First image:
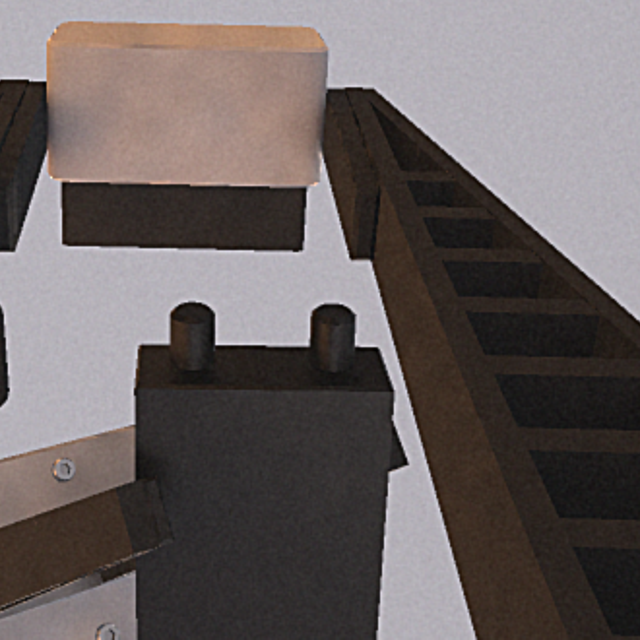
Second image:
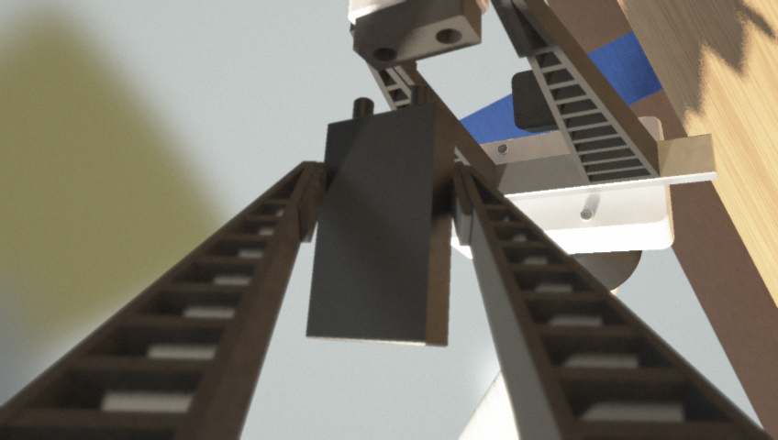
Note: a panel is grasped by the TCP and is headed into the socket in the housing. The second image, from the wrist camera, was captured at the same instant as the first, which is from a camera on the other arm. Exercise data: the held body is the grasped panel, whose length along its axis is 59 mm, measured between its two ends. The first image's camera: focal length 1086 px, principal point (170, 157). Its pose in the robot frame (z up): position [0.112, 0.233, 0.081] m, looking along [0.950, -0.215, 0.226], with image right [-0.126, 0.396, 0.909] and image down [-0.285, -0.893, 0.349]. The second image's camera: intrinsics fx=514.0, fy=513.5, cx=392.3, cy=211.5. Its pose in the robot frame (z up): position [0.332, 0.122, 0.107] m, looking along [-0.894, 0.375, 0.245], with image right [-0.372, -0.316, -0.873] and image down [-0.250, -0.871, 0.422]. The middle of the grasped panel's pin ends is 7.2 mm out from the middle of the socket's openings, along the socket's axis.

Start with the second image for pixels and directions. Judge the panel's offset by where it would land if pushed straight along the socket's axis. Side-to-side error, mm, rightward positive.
-5.2 mm
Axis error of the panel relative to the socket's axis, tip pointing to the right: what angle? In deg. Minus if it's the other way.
+1
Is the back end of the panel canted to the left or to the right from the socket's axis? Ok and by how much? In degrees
left, 1°
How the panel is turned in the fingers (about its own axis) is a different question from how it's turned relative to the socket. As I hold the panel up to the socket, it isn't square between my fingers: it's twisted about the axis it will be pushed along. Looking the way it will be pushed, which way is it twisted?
Counterclockwise
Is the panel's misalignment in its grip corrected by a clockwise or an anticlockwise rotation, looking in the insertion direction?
Clockwise
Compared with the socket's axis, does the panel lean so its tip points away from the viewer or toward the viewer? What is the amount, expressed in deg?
0°
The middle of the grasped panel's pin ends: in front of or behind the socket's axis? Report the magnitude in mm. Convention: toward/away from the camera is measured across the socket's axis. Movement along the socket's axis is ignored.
behind, 10.2 mm
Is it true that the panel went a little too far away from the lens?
Yes
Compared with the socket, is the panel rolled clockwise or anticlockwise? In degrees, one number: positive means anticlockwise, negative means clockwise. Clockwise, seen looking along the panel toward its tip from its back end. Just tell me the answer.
0
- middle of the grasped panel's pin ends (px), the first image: (263, 309)
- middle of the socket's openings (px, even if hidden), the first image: (182, 231)
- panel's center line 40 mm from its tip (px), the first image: (254, 595)
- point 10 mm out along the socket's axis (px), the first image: (181, 307)
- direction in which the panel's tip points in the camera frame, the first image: [0.00, -0.95, -0.30]
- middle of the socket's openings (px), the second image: (415, 45)
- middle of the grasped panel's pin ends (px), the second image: (392, 94)
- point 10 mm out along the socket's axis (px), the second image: (414, 85)
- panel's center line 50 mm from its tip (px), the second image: (377, 299)
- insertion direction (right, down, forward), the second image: [0.04, -0.97, 0.25]
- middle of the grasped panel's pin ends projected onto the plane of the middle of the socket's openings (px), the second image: (393, 68)
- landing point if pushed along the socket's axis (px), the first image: (265, 252)
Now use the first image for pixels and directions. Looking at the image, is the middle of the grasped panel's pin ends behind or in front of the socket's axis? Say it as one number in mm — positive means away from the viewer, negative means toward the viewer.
-5.8
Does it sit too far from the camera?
No.
